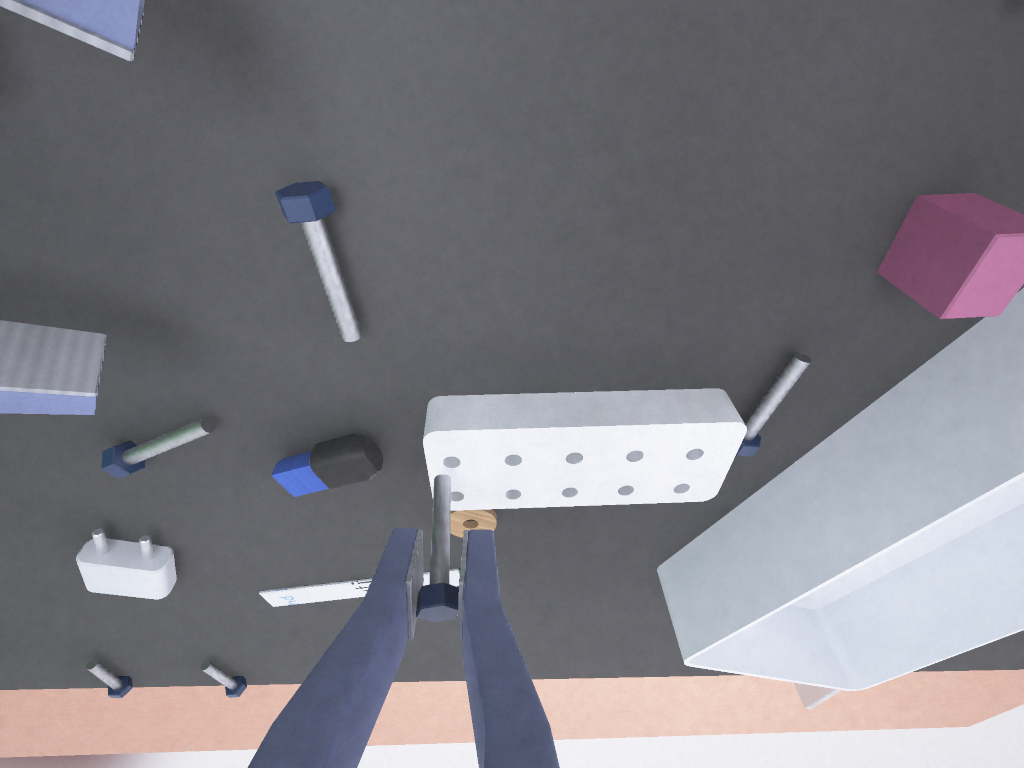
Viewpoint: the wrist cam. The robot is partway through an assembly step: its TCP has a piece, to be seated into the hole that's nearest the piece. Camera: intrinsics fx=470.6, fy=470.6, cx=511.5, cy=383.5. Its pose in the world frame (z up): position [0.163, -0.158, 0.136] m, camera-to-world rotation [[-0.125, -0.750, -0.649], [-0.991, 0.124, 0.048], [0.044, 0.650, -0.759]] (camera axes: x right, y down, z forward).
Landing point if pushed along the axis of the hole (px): (444, 462)
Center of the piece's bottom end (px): (442, 479)
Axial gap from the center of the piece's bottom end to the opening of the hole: 7.7 mm
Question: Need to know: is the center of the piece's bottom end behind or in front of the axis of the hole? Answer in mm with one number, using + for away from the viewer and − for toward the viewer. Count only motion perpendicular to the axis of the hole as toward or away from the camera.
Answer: 0.5
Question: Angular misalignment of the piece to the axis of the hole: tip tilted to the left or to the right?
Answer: Left
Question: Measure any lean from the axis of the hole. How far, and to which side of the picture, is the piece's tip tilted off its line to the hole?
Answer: 3° to the left
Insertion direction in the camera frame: [-0.04, -0.65, 0.76]
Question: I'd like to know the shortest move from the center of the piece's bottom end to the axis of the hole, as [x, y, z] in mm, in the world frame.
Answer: [-0.3, -2.9, 0.0]
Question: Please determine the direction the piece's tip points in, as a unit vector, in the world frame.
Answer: [0.08, 0.02, -1.00]
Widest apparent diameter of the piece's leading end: 17 px
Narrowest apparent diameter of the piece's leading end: 10 px
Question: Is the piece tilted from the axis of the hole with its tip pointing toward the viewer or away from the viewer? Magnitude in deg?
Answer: Toward, 4°
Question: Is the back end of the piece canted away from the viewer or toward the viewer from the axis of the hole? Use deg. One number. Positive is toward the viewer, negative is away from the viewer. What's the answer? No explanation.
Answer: -4
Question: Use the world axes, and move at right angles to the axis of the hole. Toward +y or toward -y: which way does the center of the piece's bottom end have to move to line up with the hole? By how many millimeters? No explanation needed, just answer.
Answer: -y, 2.9 mm
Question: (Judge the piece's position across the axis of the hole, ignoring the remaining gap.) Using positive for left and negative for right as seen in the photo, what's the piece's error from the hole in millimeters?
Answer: +2.9 mm
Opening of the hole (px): (451, 462)
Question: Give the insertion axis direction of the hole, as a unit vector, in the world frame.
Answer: [0.00, 0.00, -1.00]
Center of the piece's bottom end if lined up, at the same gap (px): (450, 478)
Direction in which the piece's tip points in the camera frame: [-0.08, -0.70, 0.71]
